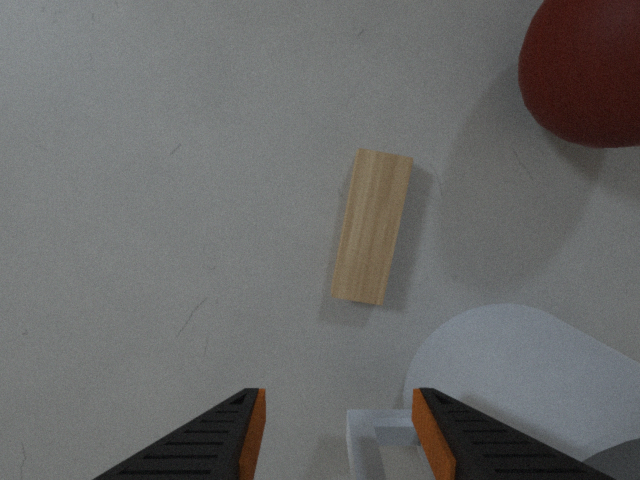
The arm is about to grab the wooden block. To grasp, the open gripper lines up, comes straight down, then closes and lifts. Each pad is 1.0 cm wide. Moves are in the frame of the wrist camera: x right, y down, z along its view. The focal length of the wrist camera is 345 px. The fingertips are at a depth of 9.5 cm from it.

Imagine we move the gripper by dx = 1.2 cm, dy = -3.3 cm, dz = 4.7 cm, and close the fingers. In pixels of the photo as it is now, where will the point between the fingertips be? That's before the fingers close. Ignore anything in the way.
(362, 268)

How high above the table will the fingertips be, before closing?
0.6 cm

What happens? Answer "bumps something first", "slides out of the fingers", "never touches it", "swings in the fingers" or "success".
success

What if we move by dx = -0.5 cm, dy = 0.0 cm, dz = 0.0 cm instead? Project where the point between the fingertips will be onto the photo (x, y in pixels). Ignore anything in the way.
(320, 403)
